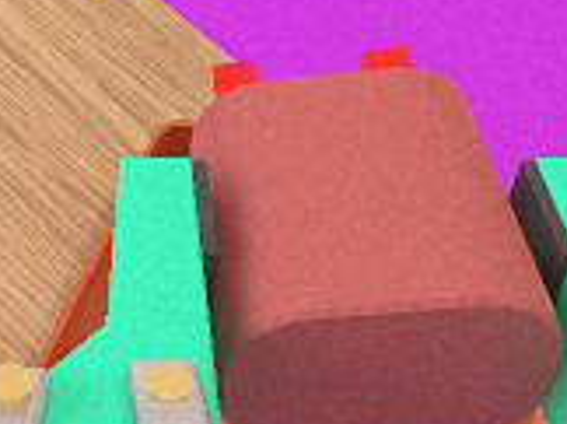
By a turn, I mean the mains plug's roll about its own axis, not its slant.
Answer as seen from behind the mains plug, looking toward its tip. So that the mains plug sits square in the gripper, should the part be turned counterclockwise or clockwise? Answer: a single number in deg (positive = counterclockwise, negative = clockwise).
-7
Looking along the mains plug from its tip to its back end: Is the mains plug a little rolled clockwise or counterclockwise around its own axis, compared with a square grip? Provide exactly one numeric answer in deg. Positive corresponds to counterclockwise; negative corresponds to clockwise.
-7
